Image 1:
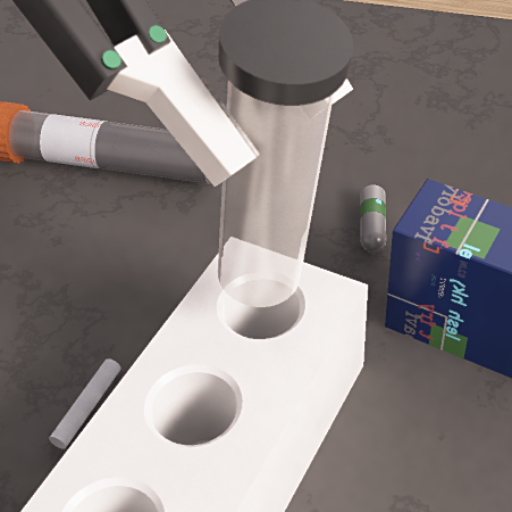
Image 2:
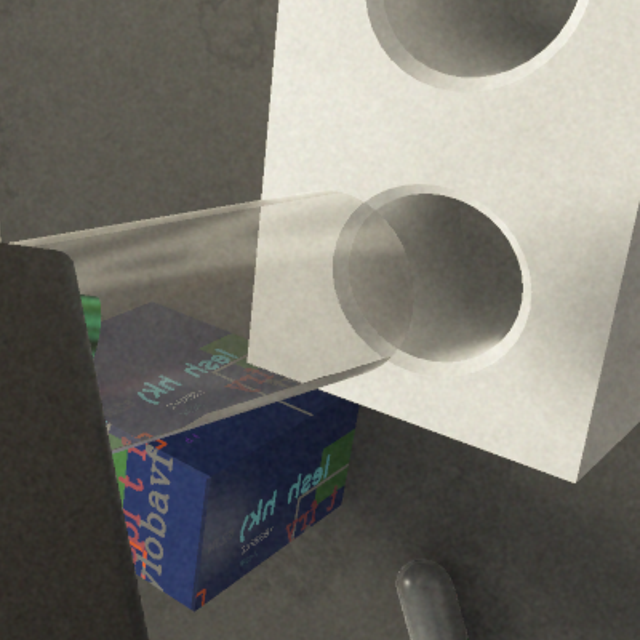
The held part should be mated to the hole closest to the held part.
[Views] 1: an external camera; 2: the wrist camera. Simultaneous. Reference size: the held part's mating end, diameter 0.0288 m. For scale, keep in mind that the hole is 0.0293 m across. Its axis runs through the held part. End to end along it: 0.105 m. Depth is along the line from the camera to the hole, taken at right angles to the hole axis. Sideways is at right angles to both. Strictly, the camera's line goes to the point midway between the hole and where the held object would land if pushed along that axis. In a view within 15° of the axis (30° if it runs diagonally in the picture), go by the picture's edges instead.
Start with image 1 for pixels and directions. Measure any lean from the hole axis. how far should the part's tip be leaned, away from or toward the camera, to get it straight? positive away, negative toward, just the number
-7.0°
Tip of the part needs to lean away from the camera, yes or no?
No
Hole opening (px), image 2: [424, 281]
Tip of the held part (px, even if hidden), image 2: [333, 282]
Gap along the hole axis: 24 mm
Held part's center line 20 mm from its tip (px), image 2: [240, 305]
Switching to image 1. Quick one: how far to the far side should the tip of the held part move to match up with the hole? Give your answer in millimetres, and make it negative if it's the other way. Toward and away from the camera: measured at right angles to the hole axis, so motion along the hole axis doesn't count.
6
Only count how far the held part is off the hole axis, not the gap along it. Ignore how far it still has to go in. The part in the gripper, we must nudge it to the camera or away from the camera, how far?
Away from the camera, 6 mm.
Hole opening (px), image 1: [261, 304]
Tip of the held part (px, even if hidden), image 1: [258, 274]
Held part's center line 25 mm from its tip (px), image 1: [264, 230]
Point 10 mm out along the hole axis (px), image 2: [395, 297]
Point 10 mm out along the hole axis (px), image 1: [259, 287]
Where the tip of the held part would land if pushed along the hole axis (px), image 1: [262, 317]
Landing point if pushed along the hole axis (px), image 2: [409, 247]
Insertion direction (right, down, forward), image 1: [-0.01, 0.69, 0.72]
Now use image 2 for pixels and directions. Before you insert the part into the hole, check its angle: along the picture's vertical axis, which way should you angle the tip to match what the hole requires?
Up
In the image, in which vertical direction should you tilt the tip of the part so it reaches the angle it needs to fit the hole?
Up
